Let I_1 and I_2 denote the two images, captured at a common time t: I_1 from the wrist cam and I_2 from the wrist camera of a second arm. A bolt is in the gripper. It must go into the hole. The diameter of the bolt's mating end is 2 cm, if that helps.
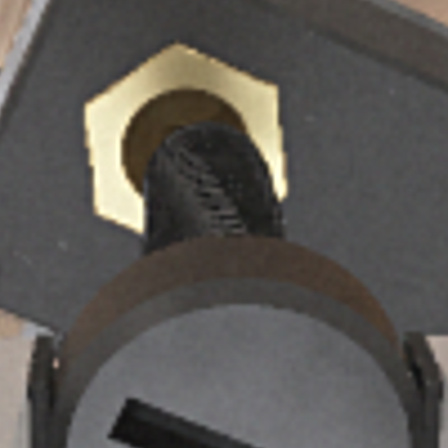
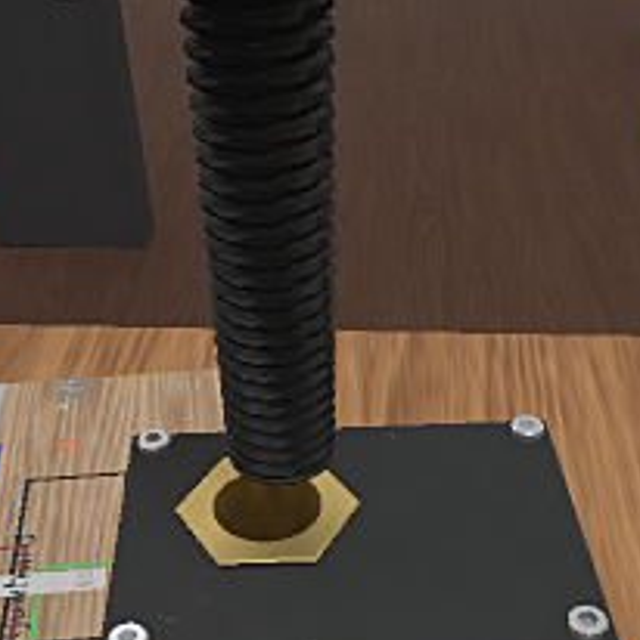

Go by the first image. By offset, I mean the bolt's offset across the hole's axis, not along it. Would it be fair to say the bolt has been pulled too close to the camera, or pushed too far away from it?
pushed

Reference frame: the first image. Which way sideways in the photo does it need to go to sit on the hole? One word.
left

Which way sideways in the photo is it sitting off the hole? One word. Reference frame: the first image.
right

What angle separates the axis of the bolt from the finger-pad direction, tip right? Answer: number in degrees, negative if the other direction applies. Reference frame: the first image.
0.0

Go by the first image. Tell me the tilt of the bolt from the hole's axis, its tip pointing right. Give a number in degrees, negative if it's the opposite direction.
-0.1
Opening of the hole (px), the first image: (186, 152)
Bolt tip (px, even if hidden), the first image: (207, 182)
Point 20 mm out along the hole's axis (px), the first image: (188, 189)
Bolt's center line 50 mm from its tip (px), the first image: (220, 300)
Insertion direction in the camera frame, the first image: [0.00, -0.24, 0.97]
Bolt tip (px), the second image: (281, 453)
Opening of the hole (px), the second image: (267, 504)
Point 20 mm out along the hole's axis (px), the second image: (260, 418)
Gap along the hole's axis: 1.20 cm
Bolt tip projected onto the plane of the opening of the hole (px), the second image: (284, 503)
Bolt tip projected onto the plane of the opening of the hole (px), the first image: (205, 160)
